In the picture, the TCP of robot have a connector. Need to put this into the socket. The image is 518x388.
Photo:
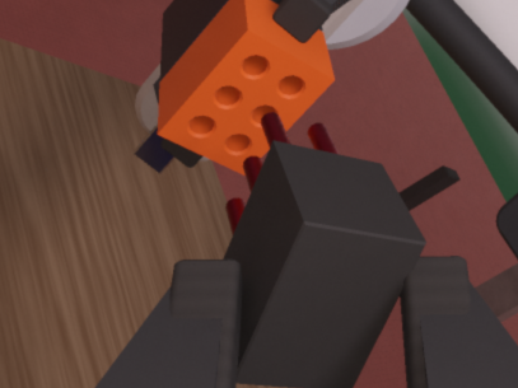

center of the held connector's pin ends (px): (275, 168)
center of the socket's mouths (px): (246, 107)
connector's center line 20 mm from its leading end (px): (305, 248)
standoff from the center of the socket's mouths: 0.020 m
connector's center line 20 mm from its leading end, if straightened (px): (288, 267)
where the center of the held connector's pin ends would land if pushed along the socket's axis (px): (266, 92)

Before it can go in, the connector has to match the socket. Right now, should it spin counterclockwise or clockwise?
clockwise

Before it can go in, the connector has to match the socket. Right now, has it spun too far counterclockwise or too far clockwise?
counterclockwise

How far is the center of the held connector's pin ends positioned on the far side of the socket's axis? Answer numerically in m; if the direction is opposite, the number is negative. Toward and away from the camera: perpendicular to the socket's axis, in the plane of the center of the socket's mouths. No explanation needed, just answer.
-0.003

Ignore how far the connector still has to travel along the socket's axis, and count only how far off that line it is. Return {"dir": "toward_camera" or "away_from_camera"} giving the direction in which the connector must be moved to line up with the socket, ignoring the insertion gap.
{"dir": "away_from_camera"}

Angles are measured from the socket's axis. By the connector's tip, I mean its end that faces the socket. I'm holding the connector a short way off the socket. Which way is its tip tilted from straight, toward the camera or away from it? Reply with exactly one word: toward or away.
away

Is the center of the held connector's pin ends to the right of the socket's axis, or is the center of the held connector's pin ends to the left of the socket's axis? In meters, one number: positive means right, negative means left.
0.004

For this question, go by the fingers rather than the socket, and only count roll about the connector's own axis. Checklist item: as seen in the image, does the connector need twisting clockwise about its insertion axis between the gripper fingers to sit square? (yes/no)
No

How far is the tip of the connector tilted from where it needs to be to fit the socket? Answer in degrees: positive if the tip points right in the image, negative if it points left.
-7.3°

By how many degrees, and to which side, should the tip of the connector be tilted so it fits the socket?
7.3° to the right
